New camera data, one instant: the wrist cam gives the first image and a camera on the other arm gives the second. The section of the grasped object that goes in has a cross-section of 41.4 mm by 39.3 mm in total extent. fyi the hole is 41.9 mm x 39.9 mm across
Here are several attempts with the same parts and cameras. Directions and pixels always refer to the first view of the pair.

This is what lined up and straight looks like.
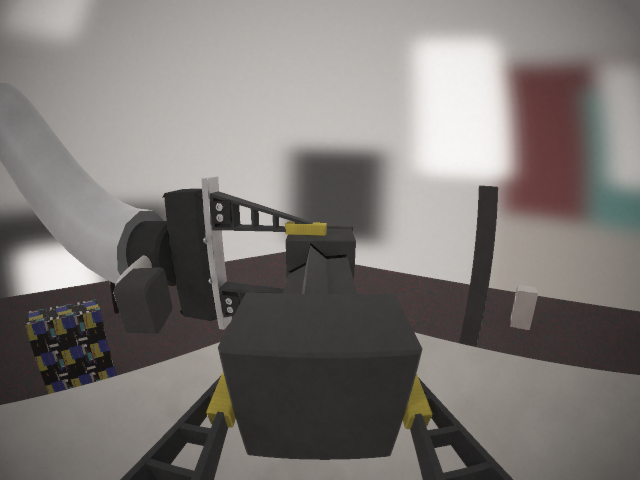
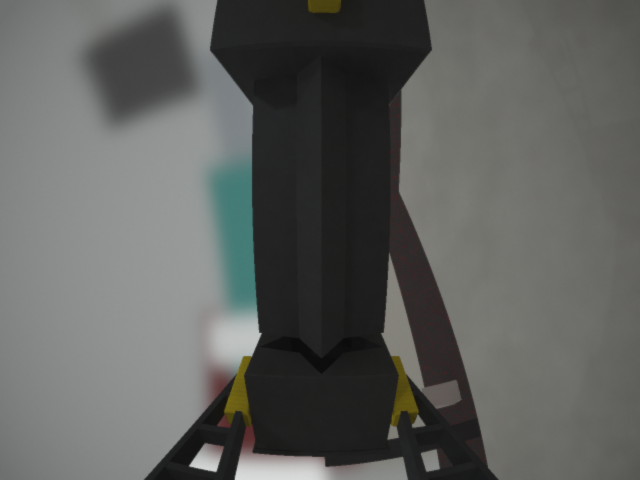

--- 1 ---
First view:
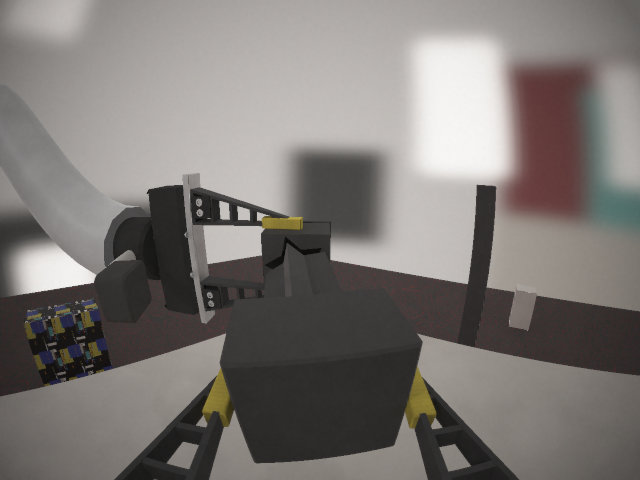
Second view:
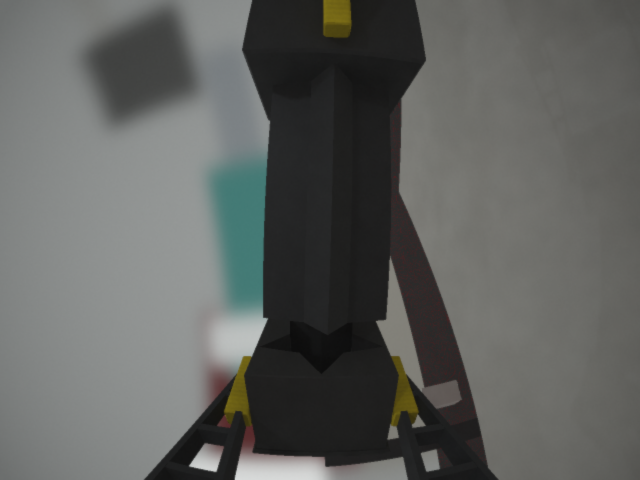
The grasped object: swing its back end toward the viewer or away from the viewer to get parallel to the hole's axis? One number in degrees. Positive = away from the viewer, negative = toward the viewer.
0
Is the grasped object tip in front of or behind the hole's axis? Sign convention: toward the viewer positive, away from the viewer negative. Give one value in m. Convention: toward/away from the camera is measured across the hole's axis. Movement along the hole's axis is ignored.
-0.0005
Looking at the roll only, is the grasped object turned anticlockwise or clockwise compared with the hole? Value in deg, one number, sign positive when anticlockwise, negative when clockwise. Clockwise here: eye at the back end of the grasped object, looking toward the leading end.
2
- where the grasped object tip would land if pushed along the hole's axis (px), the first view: (299, 267)
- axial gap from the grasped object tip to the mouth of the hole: 0.0083 m
